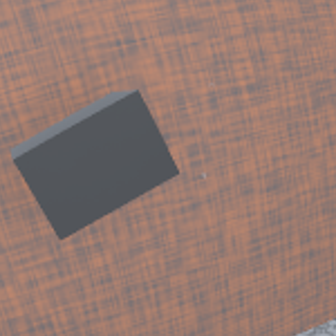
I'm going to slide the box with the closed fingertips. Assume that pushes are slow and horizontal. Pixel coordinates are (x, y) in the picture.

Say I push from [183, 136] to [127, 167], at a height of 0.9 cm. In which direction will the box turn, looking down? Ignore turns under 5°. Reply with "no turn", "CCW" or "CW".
CW
